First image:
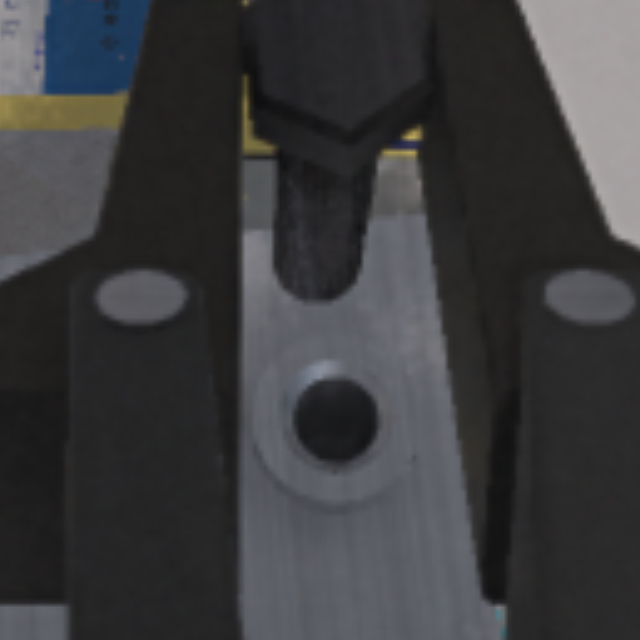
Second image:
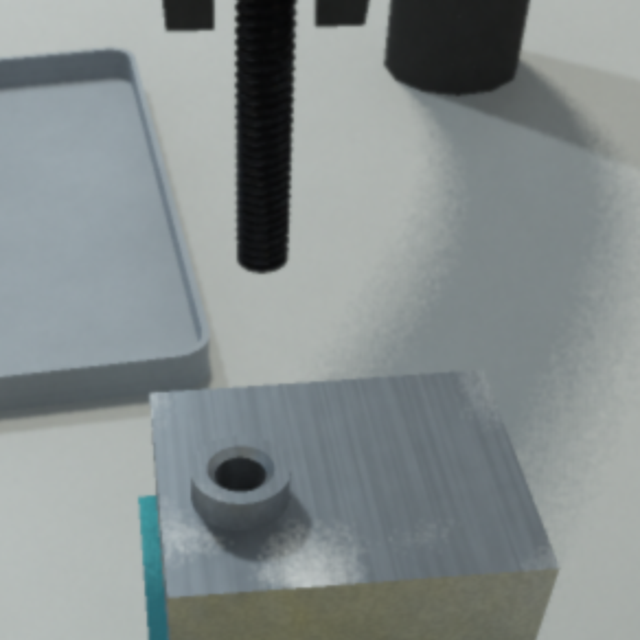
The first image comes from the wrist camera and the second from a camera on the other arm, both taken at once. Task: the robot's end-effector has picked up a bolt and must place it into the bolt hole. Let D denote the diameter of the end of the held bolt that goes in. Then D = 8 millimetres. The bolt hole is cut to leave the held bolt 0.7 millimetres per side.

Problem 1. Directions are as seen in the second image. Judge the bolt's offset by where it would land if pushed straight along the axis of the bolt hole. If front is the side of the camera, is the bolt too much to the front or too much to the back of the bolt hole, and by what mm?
Too much to the front, 3 mm.
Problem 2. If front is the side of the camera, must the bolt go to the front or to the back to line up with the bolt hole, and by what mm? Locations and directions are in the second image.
To the back, 3 mm.
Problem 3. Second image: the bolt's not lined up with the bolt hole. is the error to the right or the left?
to the right
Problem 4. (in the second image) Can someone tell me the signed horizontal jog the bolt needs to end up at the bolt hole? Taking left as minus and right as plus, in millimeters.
-3 mm
